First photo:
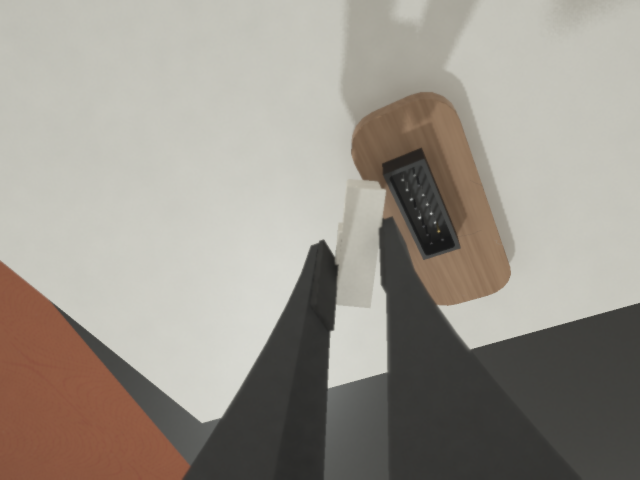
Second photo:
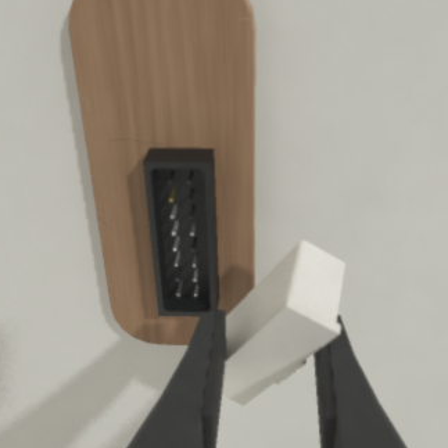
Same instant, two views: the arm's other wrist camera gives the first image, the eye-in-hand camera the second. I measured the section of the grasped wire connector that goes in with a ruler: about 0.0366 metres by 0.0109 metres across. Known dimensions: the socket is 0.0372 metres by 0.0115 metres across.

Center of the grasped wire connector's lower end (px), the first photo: (357, 232)
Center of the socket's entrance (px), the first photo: (423, 213)
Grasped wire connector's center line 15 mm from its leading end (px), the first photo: (358, 247)
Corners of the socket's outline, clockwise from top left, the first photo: (388, 176), (421, 163), (456, 246), (425, 256)
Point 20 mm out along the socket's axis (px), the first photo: (430, 249)
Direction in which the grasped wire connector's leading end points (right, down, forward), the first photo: [0.04, -0.31, 0.95]
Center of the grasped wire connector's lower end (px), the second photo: (279, 294)
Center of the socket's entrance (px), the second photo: (182, 245)
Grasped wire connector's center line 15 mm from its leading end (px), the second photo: (265, 349)
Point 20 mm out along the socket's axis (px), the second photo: (169, 295)
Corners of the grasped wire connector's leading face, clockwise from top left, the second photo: (302, 237), (347, 263), (260, 339), (221, 320)
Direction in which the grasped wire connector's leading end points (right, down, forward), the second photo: [0.21, -0.74, 0.64]
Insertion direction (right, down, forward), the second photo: [0.04, -0.54, 0.84]
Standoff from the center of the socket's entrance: 8.3 mm
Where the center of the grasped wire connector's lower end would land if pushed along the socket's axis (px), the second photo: (279, 274)
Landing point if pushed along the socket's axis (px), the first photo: (357, 219)

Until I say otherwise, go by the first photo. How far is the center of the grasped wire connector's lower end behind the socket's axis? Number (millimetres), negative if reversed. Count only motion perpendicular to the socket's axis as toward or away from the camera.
0.0

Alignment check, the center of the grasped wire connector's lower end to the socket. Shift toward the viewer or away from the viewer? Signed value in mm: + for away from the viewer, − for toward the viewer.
0.0

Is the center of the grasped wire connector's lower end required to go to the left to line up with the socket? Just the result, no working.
No

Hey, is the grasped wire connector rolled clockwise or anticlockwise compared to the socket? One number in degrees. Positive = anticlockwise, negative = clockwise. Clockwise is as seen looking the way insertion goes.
-30.8

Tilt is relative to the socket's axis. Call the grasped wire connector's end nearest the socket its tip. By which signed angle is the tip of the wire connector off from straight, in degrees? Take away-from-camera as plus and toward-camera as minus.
+18.8°

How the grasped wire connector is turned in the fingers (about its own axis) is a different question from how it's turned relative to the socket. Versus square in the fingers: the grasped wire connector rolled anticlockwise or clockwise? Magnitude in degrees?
Clockwise, 29.3 deg
